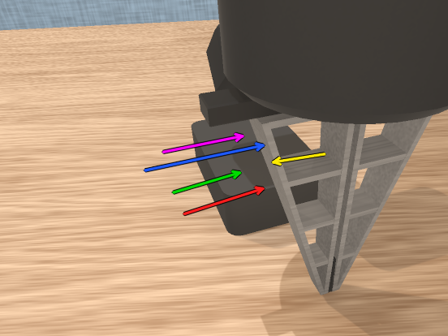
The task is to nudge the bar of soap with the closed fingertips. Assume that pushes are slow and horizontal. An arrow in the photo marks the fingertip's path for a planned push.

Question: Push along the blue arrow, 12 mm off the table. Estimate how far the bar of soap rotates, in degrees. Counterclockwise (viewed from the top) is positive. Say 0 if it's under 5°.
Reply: -43
